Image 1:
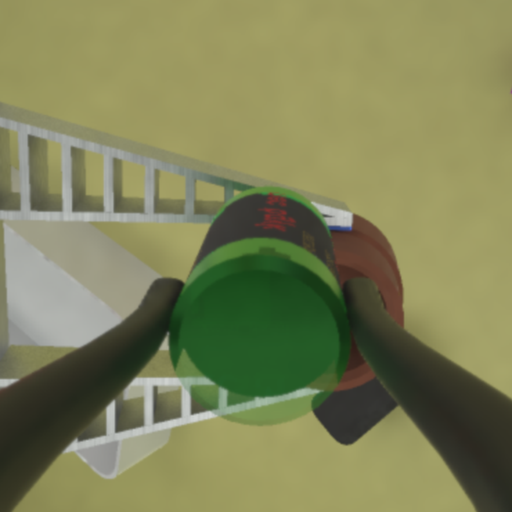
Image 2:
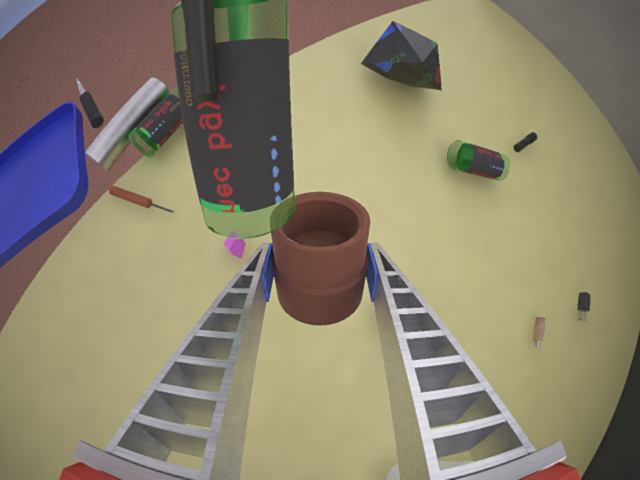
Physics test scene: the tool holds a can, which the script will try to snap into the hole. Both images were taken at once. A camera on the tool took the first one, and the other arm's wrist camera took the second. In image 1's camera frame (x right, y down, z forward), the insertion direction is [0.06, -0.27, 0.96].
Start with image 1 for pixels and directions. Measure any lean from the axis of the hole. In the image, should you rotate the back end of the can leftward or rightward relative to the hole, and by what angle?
Leftward, 3°

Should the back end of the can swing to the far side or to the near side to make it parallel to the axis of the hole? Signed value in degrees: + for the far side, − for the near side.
0

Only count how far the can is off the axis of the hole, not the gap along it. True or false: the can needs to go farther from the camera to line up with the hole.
True

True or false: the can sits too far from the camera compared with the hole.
False

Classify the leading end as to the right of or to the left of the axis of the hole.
Left
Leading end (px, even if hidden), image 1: (269, 246)
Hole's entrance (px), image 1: (329, 322)
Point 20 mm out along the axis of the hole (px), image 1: (328, 349)
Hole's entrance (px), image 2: (320, 217)
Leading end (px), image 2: (250, 215)
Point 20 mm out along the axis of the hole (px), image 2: (320, 172)
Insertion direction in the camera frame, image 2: [0.00, 0.76, 0.65]
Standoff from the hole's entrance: 12.6 mm
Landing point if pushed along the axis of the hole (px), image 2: (255, 243)
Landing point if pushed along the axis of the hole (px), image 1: (273, 234)

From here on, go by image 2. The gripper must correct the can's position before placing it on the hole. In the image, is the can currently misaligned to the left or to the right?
To the left

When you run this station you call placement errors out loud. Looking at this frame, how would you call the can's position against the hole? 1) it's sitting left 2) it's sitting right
1
